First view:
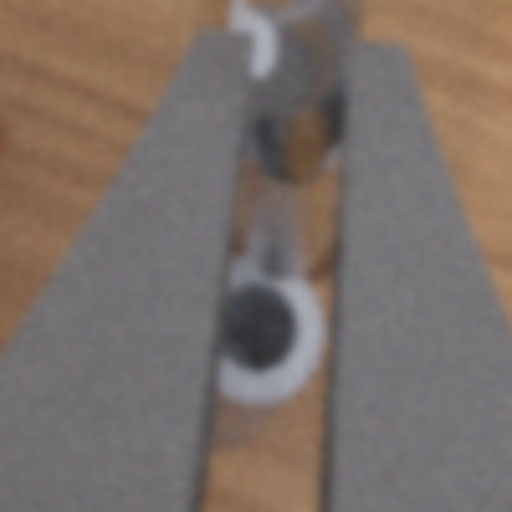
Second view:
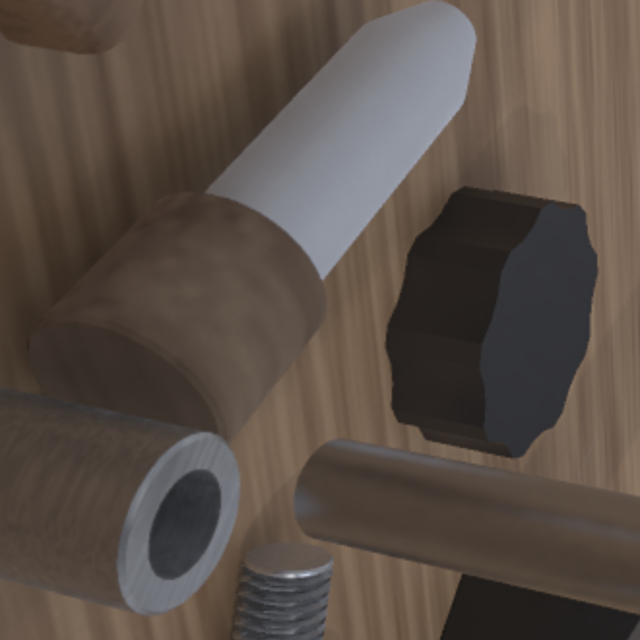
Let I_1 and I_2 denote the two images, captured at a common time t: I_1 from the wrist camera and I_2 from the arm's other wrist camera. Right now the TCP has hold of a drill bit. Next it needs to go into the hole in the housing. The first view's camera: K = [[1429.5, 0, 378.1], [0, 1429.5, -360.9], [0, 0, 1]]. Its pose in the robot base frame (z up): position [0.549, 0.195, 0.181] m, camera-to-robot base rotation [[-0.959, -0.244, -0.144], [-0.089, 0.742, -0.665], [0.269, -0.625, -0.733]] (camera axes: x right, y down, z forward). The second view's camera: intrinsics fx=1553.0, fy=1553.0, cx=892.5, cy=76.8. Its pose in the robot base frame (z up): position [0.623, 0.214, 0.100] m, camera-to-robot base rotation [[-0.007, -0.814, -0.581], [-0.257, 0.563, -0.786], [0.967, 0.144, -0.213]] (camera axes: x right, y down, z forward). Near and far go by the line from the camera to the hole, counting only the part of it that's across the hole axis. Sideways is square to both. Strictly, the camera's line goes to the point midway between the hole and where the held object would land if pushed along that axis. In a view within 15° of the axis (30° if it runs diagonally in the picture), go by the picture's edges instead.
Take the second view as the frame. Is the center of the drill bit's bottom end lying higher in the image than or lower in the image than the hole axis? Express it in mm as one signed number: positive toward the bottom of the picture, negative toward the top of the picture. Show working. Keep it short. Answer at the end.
Leading end at [323, 487], hole at [185, 524]
Gap along the axis ≈ 8.8 mm
Pushed straight in, it lands at [230, 466]
Its miss has a component of 67.0 px toward the top of the picture
Scale that way ≈ 13.09 px/mm
Offset = 67.0 / 13.09 = 5.1 mm
=> -5.1

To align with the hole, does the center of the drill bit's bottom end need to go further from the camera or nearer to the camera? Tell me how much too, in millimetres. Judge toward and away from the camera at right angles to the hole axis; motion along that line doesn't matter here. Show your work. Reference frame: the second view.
The second view: leading end at [323, 487], hole at [185, 524]
The first view: leading end at [283, 240], hole at [258, 327]
Let g be the gap along the axis, d the offset away from the second view's camera, and s the offset downward in the second view
s ≈ -5.1 mm
In the second view it looks 9.1 mm out along the axis: 0.84 g + 0.54 d + 0.01 s = 9.1
In the first view it looks 7.7 mm out along the axis: 0.31 g + 0.85 d - 0.41 s = 7.7
Solving: g = 8.7 mm, d = 3.4 mm
=> 3.4 mm nearer

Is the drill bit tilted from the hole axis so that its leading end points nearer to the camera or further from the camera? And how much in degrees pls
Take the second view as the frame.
13° further
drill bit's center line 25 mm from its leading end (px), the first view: [289, 176]
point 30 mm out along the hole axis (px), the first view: [328, 234]
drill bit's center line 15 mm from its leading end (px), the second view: [470, 518]
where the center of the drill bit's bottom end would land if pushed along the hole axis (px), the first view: [265, 266]

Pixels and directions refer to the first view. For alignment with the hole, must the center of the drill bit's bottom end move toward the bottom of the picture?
yes

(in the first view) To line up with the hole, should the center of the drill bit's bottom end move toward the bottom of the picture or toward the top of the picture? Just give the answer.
down
